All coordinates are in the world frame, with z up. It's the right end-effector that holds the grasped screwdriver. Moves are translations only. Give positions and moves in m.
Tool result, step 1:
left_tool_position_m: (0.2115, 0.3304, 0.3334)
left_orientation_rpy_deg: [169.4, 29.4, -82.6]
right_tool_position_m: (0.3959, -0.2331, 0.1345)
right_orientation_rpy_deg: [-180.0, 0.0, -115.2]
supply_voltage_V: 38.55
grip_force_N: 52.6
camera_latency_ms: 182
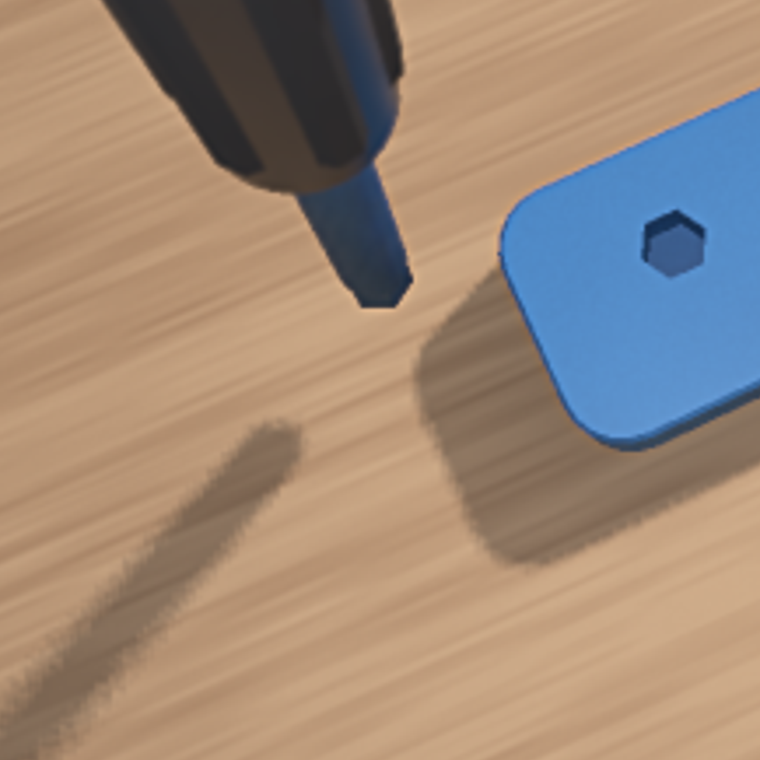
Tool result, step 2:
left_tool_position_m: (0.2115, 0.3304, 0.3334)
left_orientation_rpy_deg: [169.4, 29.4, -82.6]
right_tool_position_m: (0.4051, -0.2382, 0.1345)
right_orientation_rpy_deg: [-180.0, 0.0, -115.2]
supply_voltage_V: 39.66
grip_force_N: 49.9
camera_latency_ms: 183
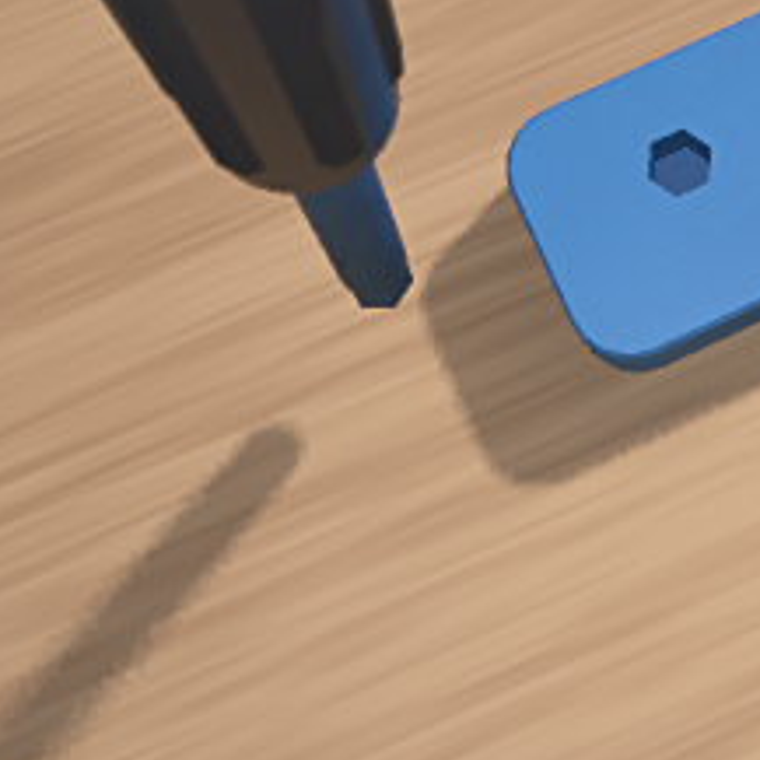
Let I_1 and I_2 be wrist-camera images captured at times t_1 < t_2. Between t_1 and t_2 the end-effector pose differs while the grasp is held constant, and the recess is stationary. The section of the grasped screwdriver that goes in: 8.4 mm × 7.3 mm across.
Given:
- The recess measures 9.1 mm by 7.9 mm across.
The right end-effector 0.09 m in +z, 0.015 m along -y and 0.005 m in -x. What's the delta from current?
(-0.0050, -0.0150, 0.0900)
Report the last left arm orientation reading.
[169.4, 29.4, -82.6]
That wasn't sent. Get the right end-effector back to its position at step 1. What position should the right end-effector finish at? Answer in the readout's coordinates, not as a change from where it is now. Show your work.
Now at (0.4051, -0.2382, 0.1345)
Move by (-0.0092, 0.0051, 0.0000)
x: 0.4051 - 0.0092 = 0.3959
y: -0.2382 + 0.0051 = -0.2331
z: 0.1345 + 0.0000 = 0.1345
So: (0.3959, -0.2331, 0.1345)
